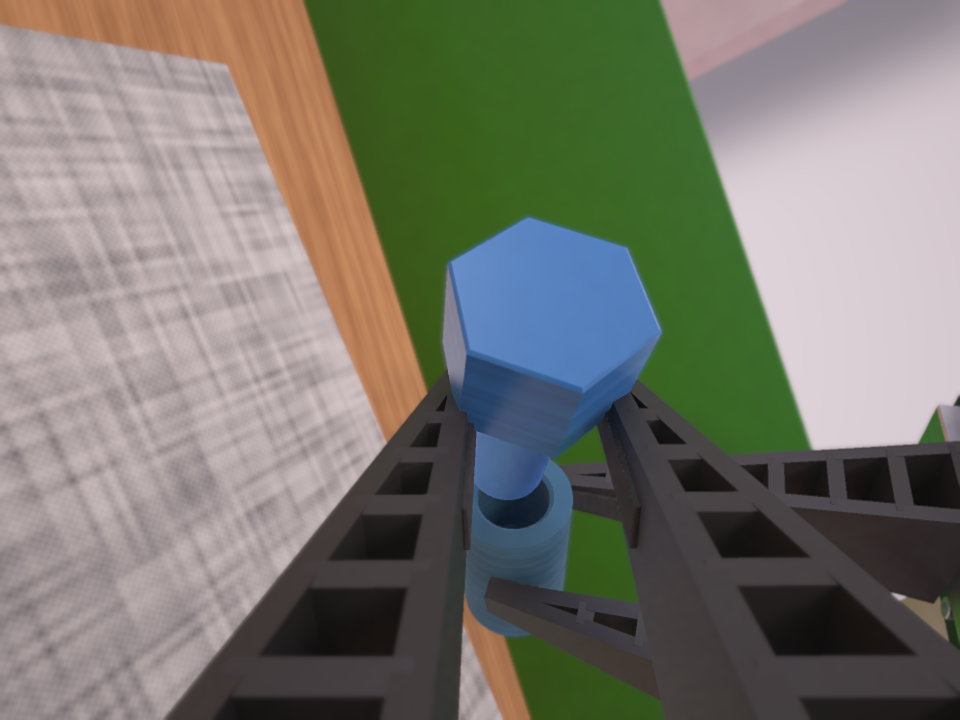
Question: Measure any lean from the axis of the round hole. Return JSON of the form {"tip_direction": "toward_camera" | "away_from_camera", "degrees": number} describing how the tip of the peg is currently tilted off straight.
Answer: {"tip_direction": "away_from_camera", "degrees": 13}

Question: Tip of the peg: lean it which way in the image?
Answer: Right

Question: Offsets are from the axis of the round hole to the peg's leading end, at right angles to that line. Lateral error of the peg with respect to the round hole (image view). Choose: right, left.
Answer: Left
